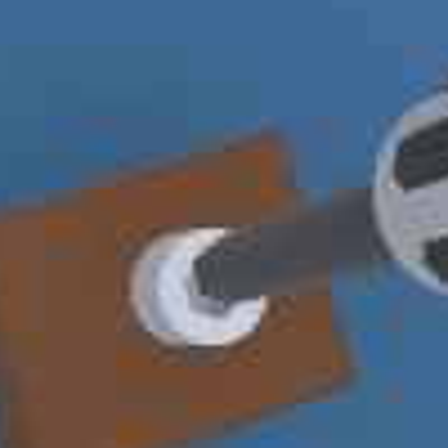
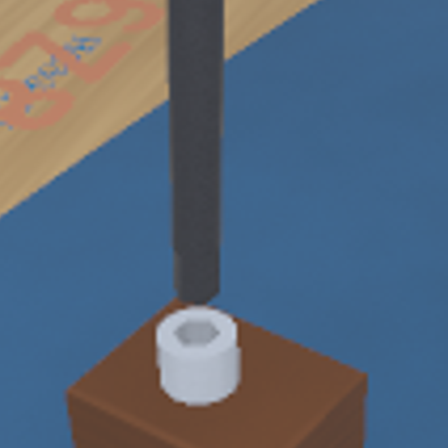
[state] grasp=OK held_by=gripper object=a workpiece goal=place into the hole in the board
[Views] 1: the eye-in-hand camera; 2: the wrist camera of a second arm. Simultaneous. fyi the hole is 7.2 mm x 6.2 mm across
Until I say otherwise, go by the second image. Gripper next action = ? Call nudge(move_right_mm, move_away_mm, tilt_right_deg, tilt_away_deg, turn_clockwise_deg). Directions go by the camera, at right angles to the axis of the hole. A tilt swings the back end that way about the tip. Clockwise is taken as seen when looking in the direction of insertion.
nudge(-0.4, 2.9, -3, 8, -6)
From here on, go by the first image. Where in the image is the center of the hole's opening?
(214, 286)
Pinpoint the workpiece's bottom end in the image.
(224, 271)
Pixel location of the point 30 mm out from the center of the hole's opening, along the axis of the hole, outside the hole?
(325, 279)
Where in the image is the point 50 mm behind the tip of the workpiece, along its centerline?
(355, 230)
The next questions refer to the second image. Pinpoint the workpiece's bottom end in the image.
(196, 291)
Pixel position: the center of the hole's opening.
(196, 332)
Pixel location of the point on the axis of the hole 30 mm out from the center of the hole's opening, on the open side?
(184, 167)
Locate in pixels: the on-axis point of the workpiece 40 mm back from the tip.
(195, 72)
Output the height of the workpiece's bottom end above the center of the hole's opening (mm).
10 mm
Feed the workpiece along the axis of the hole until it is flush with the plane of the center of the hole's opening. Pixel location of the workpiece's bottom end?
(200, 344)
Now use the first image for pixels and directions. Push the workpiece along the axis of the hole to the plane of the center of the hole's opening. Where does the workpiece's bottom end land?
(189, 274)
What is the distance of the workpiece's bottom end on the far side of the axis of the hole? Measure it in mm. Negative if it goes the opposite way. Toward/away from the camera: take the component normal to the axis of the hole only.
-3
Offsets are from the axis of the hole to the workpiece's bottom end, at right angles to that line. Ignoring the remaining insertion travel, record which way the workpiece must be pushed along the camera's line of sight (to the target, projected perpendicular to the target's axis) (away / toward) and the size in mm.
Away, 3 mm
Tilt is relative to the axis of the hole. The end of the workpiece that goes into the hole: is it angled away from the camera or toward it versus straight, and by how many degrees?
Away from the camera, 8°
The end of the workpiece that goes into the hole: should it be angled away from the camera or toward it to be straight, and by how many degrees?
Toward the camera, 8°
